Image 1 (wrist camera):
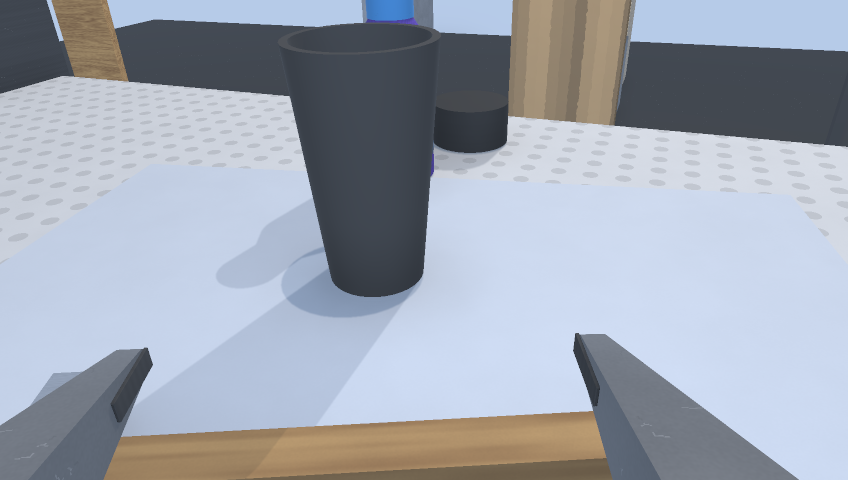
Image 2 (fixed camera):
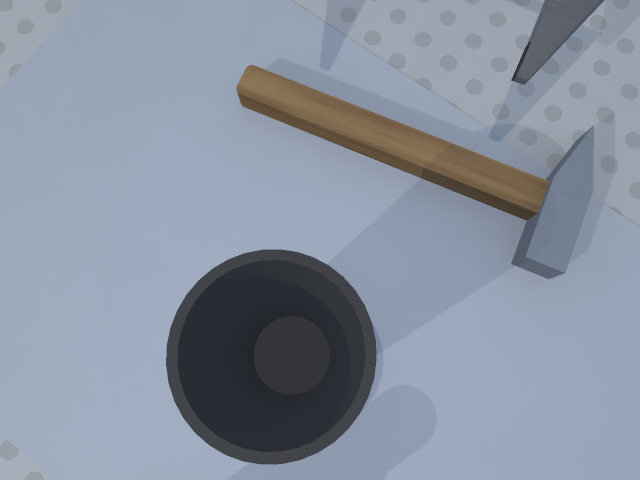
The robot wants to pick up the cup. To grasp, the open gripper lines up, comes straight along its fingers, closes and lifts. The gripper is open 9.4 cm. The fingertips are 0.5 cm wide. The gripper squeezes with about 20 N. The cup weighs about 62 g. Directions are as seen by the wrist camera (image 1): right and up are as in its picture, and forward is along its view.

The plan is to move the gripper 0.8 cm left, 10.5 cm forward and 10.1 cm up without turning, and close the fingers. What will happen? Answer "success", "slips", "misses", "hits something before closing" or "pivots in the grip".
success

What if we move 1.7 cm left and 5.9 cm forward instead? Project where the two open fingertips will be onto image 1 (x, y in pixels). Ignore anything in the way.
[182, 319] and [476, 310]

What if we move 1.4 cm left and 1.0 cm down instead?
[88, 399] and [512, 385]

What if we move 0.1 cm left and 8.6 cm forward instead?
[255, 310] and [513, 302]
